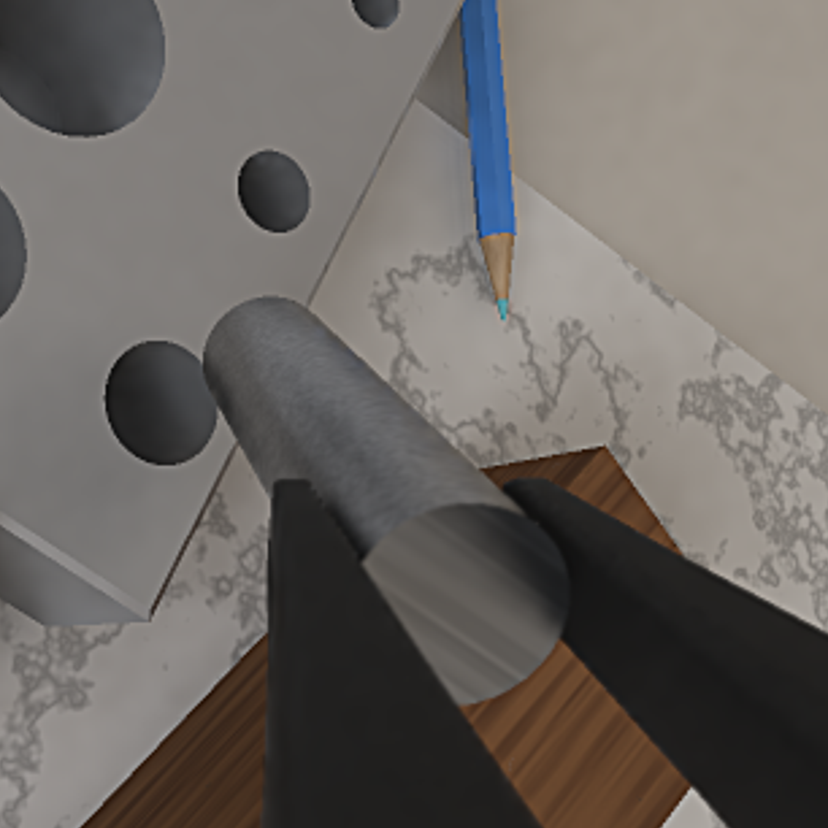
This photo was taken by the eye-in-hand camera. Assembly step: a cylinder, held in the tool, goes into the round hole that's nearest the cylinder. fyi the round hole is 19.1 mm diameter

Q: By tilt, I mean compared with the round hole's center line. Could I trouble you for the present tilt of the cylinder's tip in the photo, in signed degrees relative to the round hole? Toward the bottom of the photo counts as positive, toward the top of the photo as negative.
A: -17°
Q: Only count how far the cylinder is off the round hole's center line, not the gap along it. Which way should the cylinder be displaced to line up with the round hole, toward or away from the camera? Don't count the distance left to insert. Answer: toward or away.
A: toward
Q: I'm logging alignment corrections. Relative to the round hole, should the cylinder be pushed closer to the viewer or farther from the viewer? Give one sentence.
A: It should be pushed closer to the viewer.
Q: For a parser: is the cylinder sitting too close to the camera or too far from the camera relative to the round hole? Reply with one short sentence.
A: It is too far from the camera.
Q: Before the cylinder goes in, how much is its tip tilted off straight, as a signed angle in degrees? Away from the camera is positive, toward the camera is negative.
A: +29°
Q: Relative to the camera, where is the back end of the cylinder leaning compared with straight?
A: Toward the camera
